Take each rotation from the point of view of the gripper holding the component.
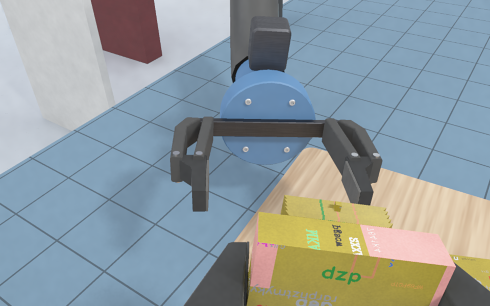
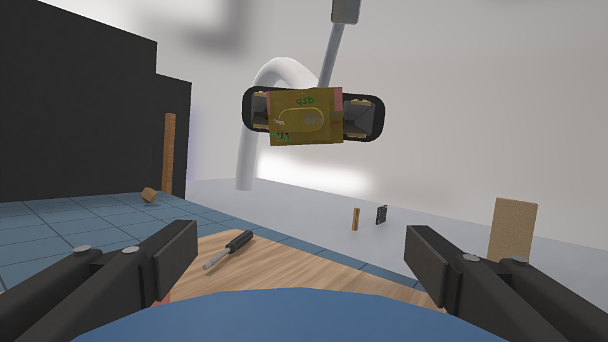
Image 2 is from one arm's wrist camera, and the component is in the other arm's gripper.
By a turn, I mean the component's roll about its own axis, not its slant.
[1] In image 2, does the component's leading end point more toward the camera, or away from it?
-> toward
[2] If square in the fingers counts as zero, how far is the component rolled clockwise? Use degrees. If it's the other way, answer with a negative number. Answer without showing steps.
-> 8
